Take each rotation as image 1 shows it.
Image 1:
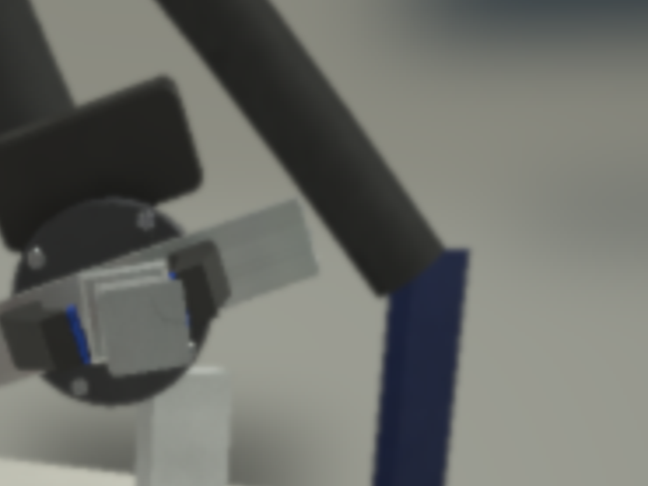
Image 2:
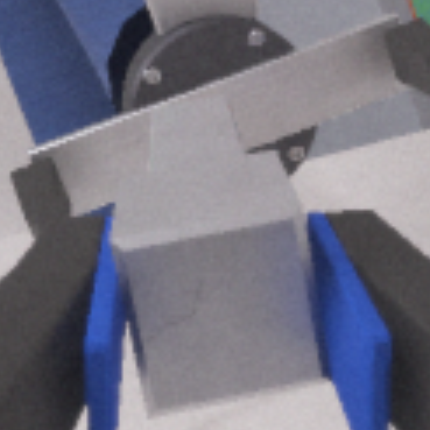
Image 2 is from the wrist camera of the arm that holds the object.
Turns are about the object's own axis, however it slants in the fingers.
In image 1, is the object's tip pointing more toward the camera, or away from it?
toward
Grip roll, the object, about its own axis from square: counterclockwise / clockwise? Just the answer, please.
clockwise
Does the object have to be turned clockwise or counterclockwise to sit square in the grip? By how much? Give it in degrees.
10° counterclockwise
